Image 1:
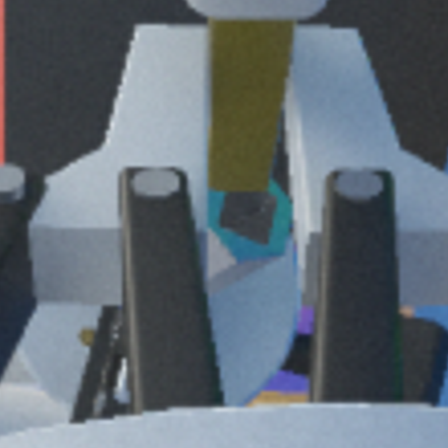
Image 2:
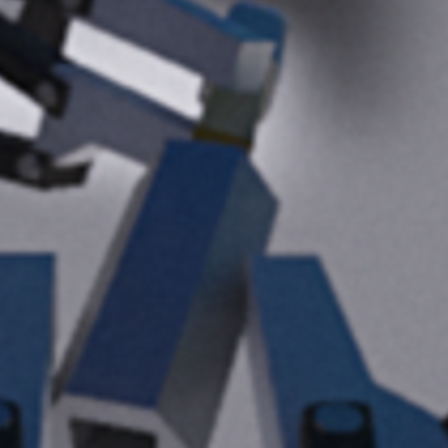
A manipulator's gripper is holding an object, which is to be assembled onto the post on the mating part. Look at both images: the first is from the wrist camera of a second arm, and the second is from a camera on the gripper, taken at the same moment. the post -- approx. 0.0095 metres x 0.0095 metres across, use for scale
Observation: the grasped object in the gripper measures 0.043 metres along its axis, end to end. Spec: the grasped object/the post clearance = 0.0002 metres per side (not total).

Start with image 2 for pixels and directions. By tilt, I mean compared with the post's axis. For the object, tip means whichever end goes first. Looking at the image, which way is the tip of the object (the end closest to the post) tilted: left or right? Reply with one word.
right
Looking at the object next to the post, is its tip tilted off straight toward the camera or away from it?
Its tip is tilted off toward the camera.
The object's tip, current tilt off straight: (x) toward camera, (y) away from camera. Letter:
x
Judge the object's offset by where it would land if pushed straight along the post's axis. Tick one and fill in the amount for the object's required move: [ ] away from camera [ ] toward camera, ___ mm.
Away from camera, 2 mm
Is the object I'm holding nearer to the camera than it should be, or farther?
It's nearer than it should be.
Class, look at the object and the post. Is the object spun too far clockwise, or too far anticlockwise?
anticlockwise
